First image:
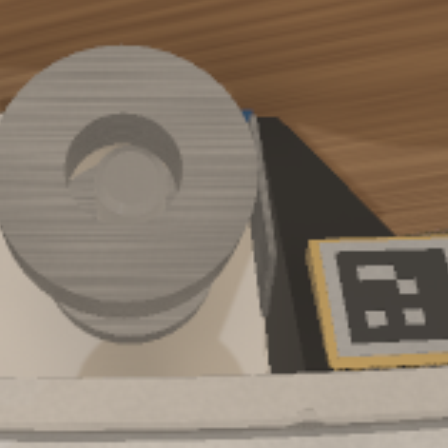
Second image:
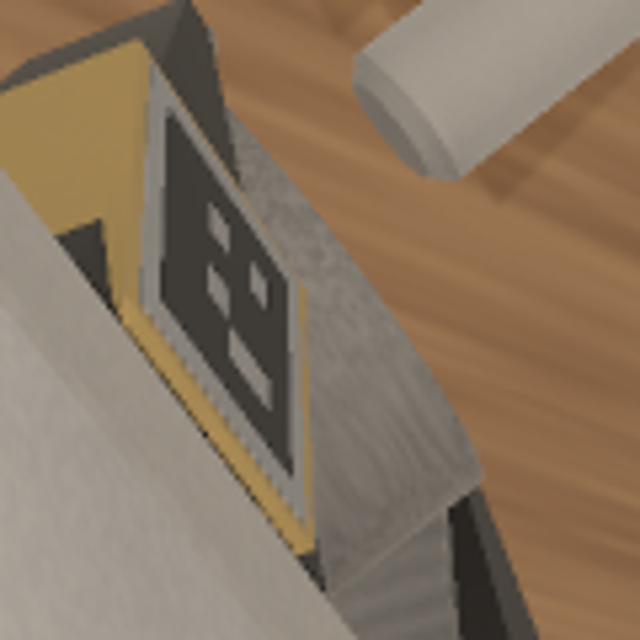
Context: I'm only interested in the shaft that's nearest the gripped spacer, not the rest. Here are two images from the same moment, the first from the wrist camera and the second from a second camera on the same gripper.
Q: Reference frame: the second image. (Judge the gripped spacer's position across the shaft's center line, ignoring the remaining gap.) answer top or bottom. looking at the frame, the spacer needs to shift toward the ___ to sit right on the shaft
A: top
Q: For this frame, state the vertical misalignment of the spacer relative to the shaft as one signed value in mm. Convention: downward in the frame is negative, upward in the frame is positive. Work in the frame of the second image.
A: -4.3 mm
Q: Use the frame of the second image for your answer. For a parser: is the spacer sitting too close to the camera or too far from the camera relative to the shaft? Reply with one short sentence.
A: It is too close to the camera.
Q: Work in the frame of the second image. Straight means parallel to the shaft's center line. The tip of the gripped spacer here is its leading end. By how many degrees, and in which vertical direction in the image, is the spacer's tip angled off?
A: 2° down
